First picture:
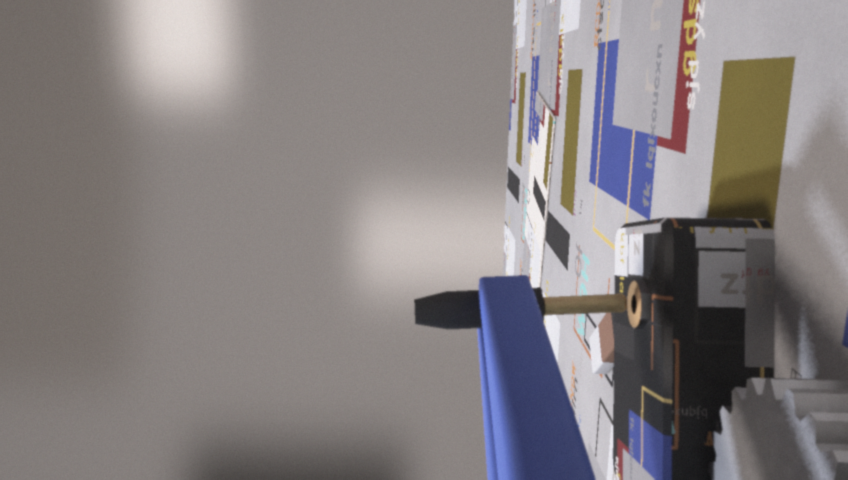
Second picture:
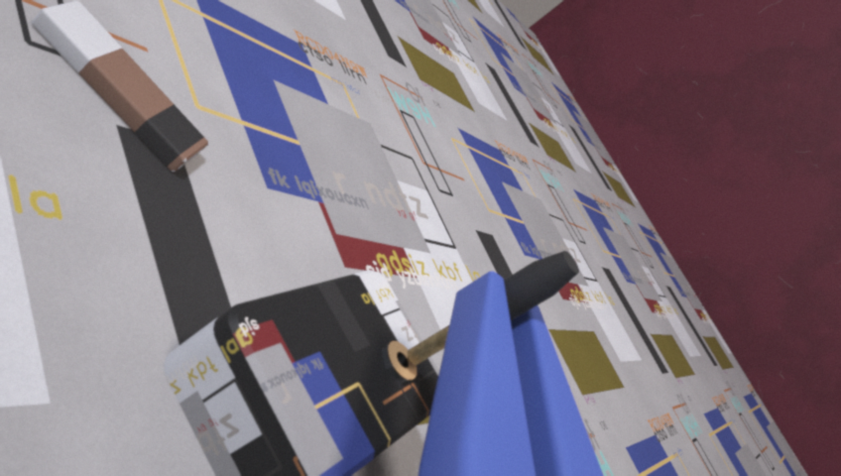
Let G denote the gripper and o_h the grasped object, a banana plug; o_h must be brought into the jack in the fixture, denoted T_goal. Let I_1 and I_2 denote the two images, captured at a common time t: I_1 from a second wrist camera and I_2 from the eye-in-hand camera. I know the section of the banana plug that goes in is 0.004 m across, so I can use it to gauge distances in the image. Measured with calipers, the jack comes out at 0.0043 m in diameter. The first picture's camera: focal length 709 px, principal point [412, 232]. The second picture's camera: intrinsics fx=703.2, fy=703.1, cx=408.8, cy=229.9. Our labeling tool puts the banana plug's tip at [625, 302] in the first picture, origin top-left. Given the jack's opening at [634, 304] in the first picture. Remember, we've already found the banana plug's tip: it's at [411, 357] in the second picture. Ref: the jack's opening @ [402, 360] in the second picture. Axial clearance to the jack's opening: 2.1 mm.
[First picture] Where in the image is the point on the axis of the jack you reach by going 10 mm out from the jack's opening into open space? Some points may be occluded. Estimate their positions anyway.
[587, 303]

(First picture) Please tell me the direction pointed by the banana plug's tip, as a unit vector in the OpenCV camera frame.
[1.00, -0.04, -0.01]

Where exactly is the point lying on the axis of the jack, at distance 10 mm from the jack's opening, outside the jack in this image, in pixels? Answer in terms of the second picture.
[435, 340]

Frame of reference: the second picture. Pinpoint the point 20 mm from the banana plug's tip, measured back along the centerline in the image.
[476, 318]

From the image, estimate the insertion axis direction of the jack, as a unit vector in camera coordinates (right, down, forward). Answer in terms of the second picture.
[-0.75, 0.53, 0.40]

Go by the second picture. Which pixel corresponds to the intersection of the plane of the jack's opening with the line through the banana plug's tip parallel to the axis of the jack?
[404, 362]

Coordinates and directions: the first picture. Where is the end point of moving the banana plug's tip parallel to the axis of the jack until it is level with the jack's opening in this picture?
[635, 302]

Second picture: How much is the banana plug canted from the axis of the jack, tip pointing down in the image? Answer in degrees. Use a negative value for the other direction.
0

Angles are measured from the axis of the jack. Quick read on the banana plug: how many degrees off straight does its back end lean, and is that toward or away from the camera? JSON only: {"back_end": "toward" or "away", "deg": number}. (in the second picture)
{"back_end": "toward", "deg": 4}

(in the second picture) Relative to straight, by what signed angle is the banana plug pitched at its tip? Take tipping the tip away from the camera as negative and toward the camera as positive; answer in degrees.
-4°

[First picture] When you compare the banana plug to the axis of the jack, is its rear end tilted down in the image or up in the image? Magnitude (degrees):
4° down

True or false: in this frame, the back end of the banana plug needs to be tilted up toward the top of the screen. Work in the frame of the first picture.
True
